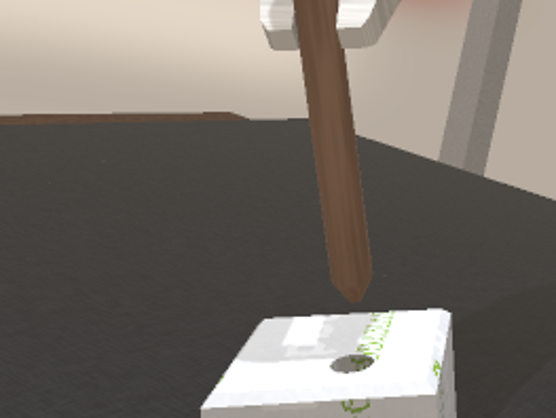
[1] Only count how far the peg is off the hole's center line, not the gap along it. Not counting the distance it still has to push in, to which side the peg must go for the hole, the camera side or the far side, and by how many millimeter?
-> To the camera side, 3.4 mm.
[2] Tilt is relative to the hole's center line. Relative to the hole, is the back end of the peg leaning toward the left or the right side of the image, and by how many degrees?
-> Toward the left side, 3.4 degrees
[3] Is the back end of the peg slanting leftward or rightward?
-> It slants leftward.
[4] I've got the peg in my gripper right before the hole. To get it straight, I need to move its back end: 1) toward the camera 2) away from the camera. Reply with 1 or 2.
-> 2
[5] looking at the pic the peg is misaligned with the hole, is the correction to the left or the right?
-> to the left
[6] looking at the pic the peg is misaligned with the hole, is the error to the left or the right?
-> to the right
